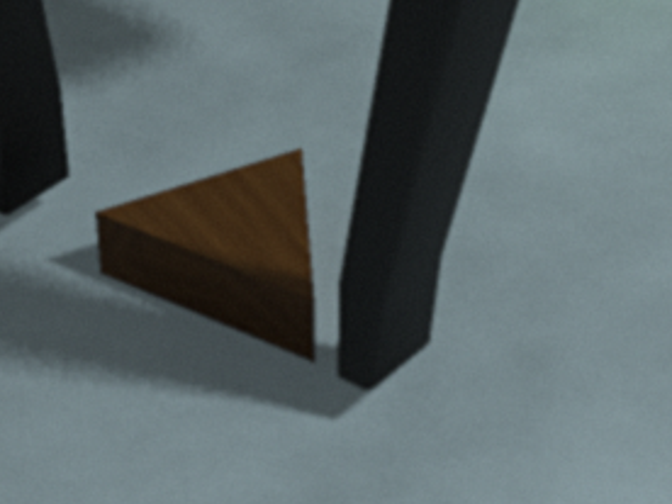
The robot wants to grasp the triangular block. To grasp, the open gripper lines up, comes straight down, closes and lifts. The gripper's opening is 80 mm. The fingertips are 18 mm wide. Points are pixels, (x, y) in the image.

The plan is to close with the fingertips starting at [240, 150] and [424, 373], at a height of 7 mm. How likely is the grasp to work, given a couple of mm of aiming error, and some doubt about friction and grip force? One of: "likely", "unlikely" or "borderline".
borderline
